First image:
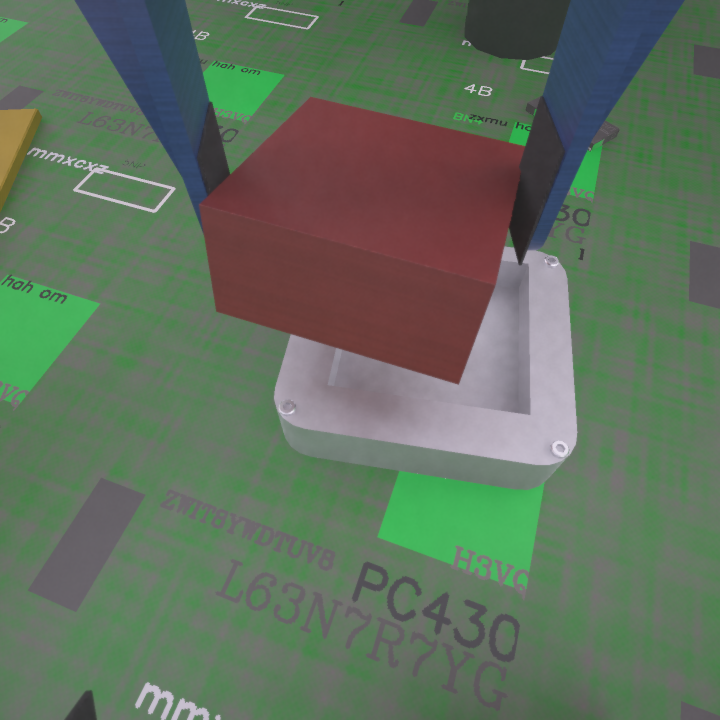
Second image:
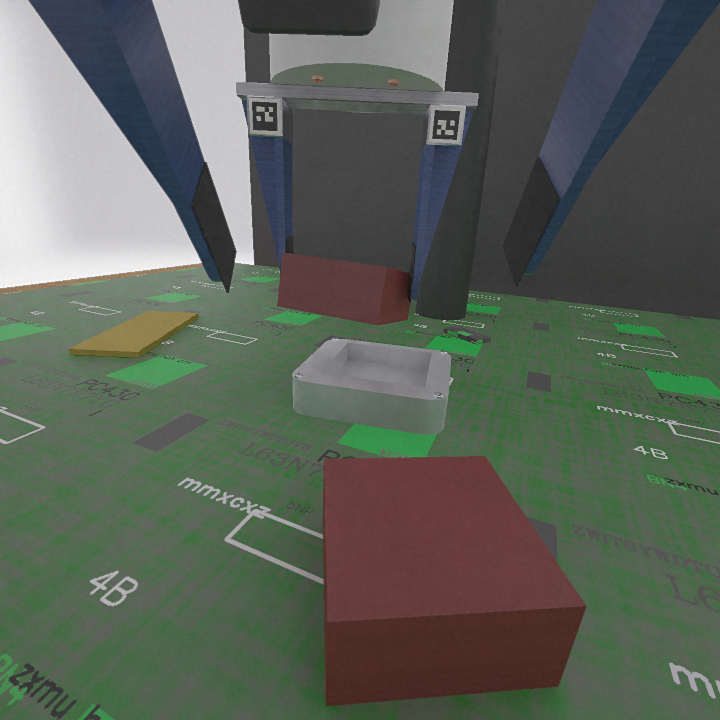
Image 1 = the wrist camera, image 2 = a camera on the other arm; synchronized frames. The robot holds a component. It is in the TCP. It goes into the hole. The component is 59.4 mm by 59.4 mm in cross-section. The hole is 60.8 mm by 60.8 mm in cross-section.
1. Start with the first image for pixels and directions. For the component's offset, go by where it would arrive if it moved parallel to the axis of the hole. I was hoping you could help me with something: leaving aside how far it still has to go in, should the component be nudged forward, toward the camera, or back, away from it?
back

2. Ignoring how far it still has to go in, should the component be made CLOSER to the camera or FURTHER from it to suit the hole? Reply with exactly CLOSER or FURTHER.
FURTHER

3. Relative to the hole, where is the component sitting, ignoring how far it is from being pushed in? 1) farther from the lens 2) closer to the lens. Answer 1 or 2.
2

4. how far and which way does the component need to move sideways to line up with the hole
20.8 mm right

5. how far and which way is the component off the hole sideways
20.8 mm left

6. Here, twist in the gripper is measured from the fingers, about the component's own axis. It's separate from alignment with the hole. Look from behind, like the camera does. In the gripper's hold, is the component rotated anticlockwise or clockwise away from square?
It's rotated clockwise by 20 degrees.

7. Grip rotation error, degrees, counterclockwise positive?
-20°

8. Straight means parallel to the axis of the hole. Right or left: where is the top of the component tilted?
right

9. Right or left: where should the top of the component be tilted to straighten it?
left

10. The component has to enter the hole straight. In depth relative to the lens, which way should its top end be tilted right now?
Toward the lens

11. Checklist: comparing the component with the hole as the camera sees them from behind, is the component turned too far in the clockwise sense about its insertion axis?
Yes

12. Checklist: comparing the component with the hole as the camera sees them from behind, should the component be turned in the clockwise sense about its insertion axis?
No

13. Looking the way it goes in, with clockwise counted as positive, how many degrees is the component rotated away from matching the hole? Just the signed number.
+9
